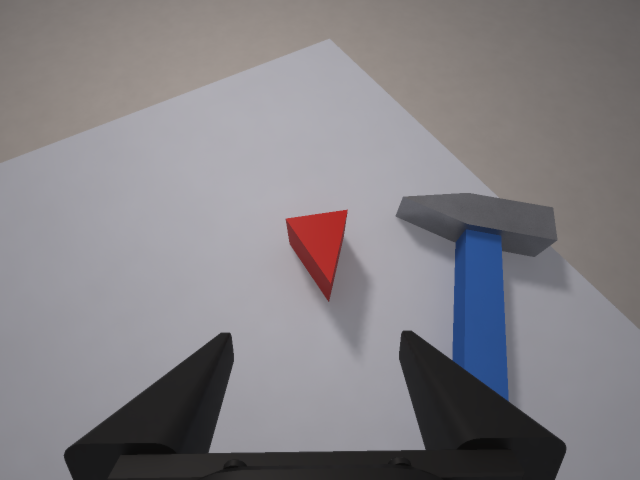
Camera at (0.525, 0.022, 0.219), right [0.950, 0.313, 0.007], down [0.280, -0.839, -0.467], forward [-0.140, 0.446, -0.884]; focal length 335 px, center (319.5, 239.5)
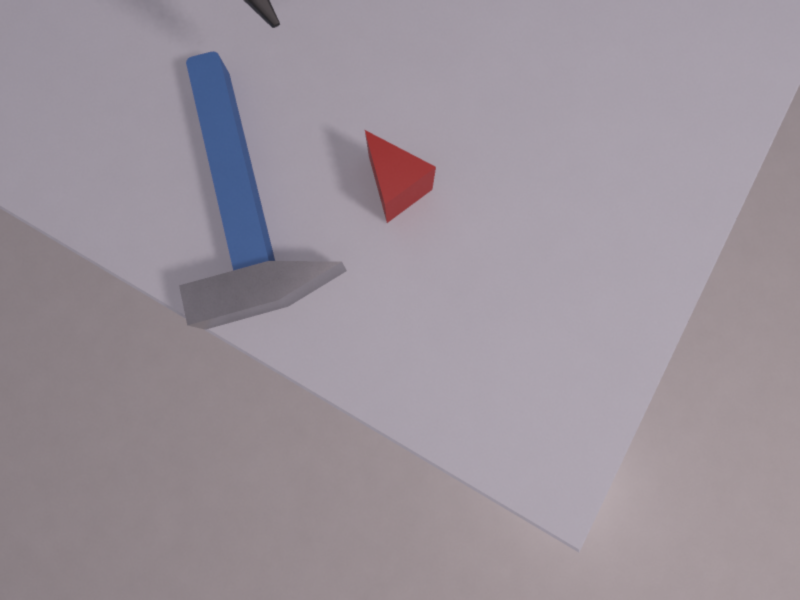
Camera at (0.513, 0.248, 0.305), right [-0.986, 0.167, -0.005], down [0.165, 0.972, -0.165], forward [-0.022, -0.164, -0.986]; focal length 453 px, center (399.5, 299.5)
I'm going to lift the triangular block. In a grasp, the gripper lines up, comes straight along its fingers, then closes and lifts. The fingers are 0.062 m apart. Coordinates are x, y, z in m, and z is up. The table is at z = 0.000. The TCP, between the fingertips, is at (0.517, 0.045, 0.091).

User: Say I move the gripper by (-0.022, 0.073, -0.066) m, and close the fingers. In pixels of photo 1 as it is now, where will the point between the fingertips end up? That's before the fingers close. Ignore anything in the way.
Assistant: (319, 243)

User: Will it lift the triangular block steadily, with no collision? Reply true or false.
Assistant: true

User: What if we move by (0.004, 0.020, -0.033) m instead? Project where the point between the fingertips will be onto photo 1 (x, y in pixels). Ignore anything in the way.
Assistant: (337, 320)

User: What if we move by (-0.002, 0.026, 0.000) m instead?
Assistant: (331, 281)
